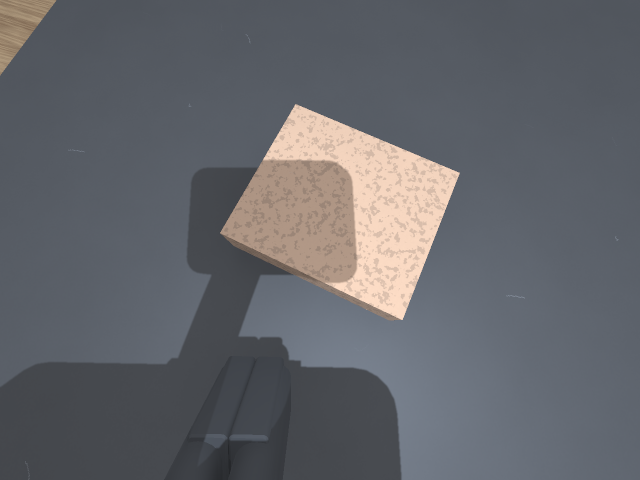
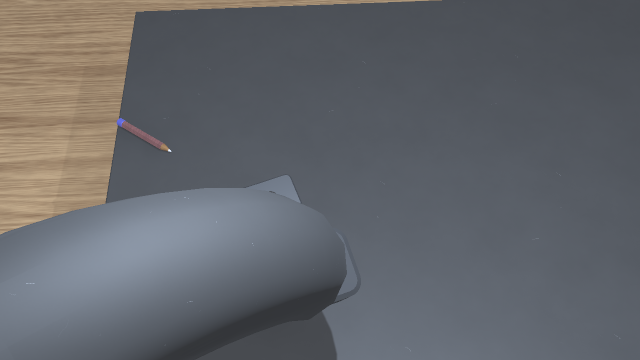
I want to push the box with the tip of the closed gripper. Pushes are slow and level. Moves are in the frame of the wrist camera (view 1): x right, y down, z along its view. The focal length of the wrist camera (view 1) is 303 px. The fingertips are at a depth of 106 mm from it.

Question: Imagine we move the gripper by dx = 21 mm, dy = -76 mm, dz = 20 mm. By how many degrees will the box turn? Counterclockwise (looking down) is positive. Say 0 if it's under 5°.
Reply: -23
